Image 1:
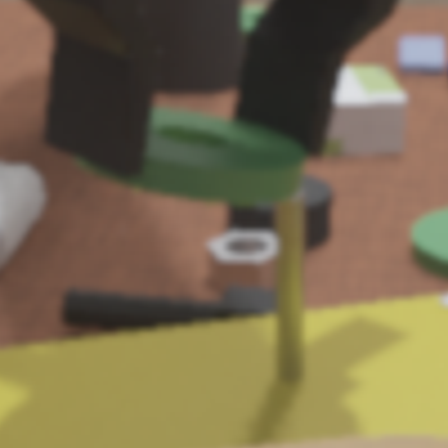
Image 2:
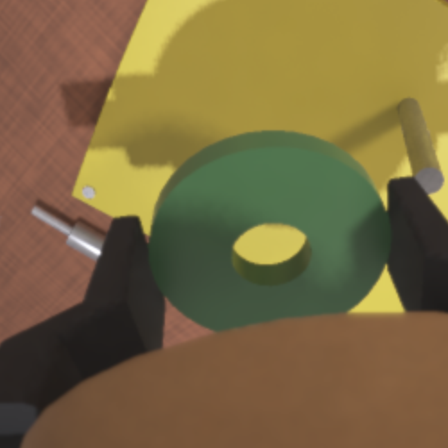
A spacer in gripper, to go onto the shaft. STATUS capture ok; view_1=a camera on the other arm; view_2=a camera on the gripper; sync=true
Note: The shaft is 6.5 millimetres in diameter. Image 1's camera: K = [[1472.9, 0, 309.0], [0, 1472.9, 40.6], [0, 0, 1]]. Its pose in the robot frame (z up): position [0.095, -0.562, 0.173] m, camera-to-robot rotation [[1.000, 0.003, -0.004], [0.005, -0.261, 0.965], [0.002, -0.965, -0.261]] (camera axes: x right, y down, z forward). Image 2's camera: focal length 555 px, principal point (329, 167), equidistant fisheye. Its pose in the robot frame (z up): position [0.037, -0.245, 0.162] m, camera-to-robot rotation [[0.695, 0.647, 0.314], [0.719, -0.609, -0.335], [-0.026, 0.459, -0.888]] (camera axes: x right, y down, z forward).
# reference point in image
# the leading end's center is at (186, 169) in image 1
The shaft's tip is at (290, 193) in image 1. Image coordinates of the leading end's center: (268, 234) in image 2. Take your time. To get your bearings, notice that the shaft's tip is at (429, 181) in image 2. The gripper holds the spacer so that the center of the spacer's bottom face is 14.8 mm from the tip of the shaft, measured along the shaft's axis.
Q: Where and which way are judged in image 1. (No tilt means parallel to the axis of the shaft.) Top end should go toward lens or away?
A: toward
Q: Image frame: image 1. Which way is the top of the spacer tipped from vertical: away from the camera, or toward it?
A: away
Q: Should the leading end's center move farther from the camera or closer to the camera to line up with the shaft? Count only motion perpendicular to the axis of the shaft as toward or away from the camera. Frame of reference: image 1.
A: farther
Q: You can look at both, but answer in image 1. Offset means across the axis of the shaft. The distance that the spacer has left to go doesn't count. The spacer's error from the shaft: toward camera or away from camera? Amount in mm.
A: Toward camera, 25 mm.
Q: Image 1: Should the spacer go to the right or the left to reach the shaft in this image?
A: The right
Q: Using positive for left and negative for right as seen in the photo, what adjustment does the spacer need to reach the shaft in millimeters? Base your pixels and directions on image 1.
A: -21 mm
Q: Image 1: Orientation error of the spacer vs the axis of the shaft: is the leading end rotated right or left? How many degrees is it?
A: 10.5° left
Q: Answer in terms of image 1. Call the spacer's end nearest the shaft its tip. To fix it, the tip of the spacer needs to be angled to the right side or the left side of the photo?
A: It needs to be angled to the right side.
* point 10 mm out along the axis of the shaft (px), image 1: (290, 148)
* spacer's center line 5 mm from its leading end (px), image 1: (190, 143)
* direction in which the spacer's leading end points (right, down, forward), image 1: [-0.18, 0.97, 0.15]
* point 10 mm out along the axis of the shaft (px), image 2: (435, 205)
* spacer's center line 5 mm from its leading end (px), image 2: (271, 251)
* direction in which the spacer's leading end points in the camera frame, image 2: [-0.18, -0.49, 0.85]
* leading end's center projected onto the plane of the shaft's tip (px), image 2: (276, 196)
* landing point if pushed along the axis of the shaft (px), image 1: (187, 241)
